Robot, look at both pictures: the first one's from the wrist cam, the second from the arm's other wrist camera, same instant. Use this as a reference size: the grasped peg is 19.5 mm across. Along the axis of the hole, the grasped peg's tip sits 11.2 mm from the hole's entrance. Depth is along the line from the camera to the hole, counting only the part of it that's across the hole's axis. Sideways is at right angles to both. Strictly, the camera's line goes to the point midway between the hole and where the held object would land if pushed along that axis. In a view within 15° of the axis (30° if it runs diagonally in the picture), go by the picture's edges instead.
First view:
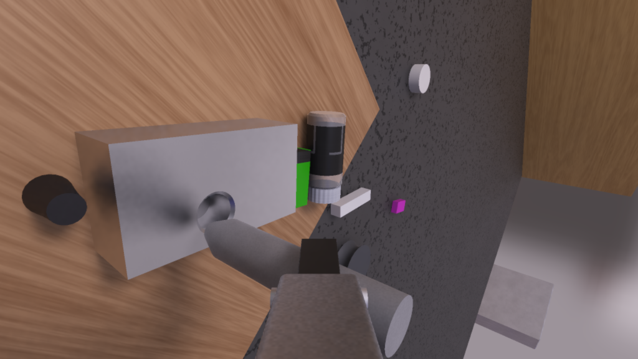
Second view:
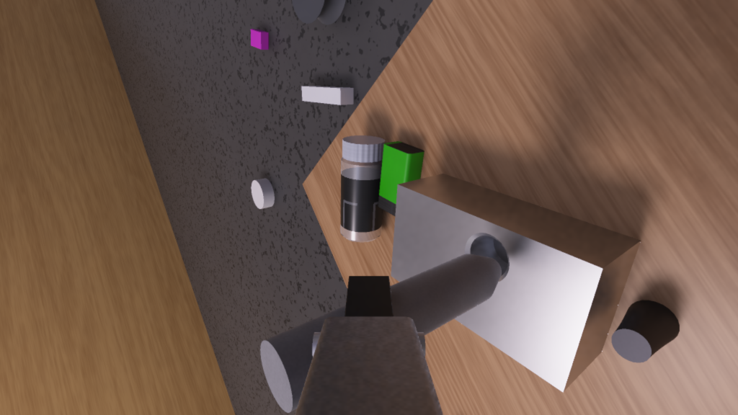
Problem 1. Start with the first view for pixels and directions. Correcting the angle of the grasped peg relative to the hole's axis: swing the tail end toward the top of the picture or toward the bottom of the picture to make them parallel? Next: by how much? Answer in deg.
0 degrees
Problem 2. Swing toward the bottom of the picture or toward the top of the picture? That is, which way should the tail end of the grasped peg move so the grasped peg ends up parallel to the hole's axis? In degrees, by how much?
0 degrees
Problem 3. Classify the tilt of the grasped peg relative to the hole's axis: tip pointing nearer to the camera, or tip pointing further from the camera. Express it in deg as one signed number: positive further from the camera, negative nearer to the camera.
-1
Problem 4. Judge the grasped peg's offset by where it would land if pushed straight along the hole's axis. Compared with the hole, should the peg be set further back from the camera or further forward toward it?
Further back
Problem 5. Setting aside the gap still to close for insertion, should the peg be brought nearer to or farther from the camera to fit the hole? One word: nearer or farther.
farther
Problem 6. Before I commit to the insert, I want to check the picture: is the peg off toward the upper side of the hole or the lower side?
It's off toward the lower side in the picture.
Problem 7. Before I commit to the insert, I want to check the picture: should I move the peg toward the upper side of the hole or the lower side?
Move it toward the upper side in the picture.
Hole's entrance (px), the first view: (216, 213)
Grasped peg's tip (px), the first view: (213, 231)
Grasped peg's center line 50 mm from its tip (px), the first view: (290, 270)
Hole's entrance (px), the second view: (485, 257)
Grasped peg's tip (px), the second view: (491, 268)
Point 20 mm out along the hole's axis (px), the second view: (457, 271)
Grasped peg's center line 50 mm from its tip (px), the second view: (402, 312)
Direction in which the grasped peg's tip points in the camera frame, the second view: [0.79, -0.20, 0.58]
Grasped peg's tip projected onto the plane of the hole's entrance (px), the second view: (506, 260)
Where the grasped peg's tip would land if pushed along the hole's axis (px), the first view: (199, 224)
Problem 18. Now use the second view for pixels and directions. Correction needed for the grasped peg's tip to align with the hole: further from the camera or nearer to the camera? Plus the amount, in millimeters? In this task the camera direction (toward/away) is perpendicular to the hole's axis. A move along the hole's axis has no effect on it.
Further, 9.1 mm
